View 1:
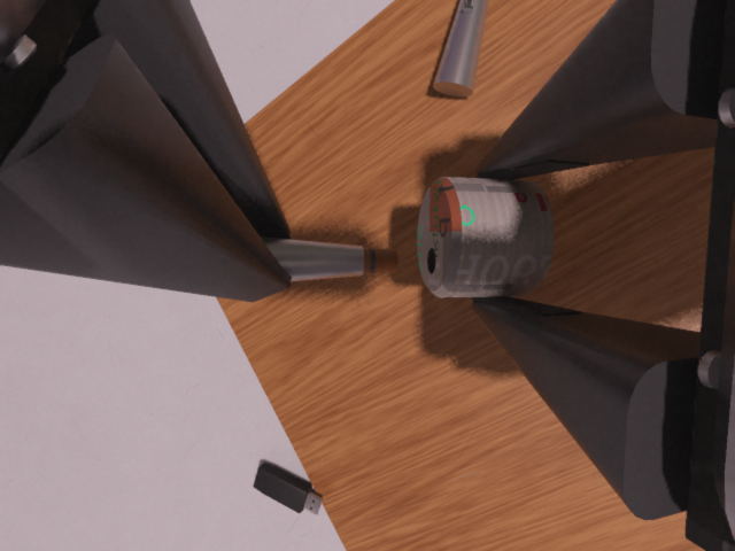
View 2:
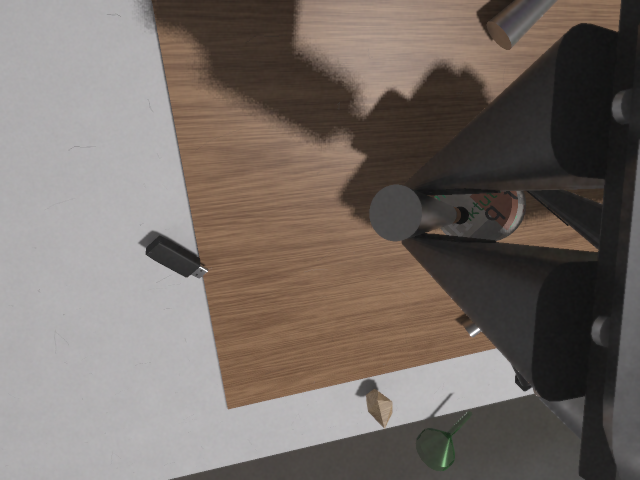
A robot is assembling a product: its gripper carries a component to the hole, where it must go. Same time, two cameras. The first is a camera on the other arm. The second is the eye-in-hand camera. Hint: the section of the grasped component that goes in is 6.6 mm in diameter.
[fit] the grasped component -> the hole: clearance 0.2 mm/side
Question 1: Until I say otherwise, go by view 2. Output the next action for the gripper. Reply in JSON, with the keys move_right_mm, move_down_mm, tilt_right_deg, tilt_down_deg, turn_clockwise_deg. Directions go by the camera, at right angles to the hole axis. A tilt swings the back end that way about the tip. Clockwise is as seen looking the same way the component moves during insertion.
{"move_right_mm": 0.0, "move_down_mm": 0.0, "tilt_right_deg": 0, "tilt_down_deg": 0, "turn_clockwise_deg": 0}
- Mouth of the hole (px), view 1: (431, 260)
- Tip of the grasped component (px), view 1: (395, 260)
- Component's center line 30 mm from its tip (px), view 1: (284, 260)
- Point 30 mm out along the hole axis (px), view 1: (323, 260)
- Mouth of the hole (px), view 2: (459, 215)
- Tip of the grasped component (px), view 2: (452, 215)
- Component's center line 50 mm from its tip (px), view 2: (403, 213)
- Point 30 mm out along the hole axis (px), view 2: (436, 214)
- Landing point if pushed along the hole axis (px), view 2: (459, 215)
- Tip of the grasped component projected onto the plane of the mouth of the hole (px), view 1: (431, 260)
